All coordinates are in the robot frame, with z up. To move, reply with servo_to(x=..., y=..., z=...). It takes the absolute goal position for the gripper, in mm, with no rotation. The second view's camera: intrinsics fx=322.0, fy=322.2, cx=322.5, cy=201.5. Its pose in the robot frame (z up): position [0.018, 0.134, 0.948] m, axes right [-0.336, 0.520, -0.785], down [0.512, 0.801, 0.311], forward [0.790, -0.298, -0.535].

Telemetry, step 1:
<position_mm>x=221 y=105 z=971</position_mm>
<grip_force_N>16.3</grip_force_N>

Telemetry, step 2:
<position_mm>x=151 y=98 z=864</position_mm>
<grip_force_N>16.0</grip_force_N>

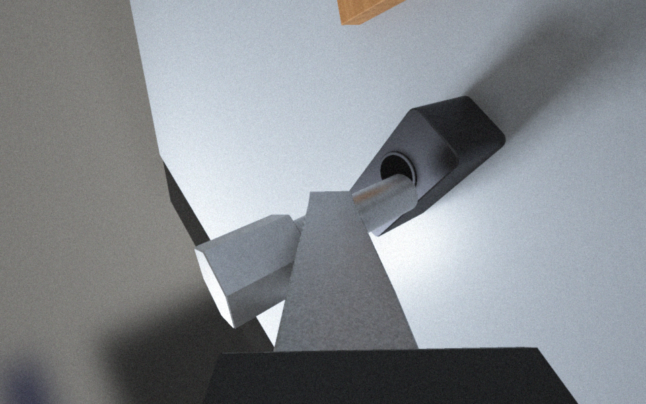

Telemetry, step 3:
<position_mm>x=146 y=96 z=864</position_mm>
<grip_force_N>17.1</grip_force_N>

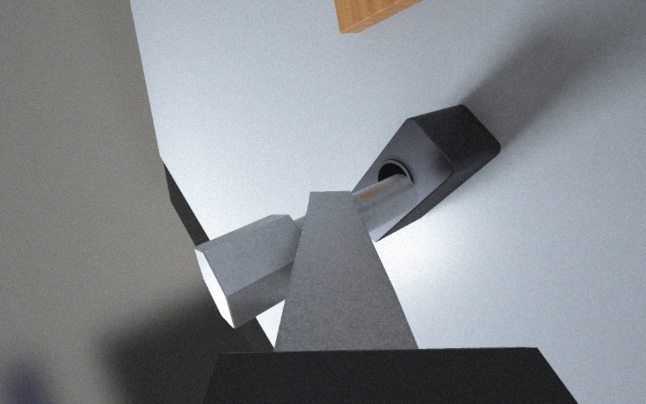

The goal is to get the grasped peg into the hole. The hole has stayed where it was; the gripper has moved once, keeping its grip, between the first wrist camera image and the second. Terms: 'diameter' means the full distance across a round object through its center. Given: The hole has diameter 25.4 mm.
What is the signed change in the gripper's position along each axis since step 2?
x=-5 y=-2 z=0
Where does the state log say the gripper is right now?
x=146 y=96 z=864
